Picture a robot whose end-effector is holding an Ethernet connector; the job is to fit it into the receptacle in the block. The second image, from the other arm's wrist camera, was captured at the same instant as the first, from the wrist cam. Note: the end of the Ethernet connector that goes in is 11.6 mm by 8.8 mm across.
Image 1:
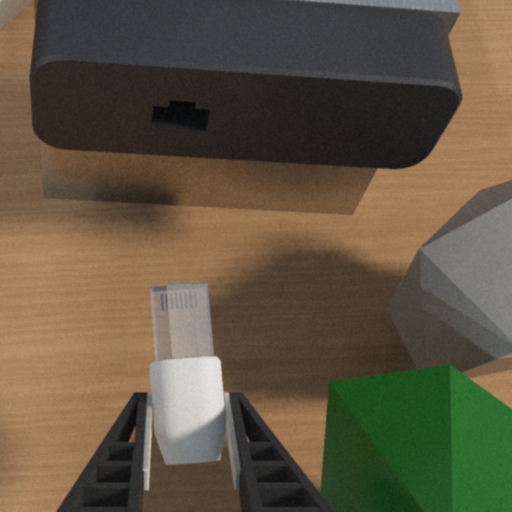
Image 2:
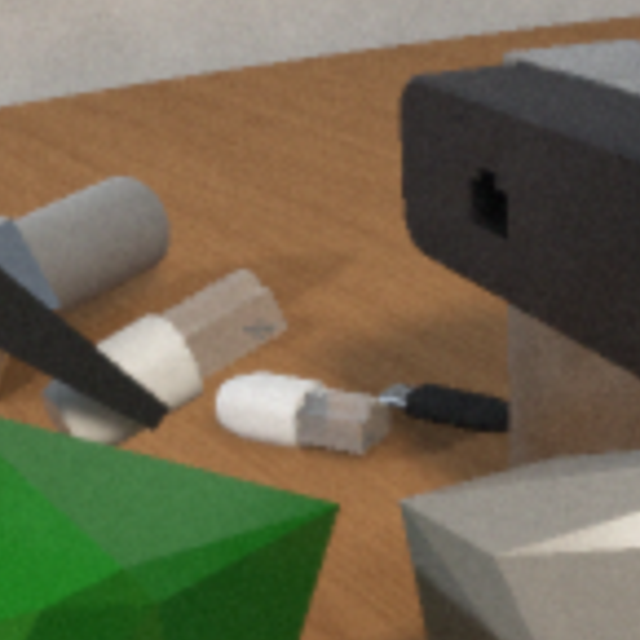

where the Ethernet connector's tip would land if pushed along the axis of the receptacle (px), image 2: (490, 260)
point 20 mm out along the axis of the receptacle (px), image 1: (181, 194)
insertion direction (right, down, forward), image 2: [0.88, -0.20, 0.44]
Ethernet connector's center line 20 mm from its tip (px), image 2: (148, 370)

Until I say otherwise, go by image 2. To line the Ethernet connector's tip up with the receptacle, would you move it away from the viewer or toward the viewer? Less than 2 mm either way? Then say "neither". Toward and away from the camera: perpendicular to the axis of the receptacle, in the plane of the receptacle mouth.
toward

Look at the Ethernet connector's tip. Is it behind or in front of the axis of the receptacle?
behind
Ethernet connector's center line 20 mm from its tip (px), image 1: (186, 385)
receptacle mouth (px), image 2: (488, 207)
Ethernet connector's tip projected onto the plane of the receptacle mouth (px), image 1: (176, 142)

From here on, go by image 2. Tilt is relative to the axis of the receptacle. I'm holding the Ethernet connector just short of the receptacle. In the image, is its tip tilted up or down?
Up
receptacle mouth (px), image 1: (180, 118)
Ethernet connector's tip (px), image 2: (263, 302)

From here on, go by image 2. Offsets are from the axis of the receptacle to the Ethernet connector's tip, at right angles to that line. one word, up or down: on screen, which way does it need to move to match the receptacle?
up

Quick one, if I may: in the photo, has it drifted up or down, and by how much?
Down, 8.2 mm
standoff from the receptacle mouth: 37.3 mm

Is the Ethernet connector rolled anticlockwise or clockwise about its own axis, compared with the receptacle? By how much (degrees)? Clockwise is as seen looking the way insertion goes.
6° anticlockwise
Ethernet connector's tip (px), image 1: (178, 287)
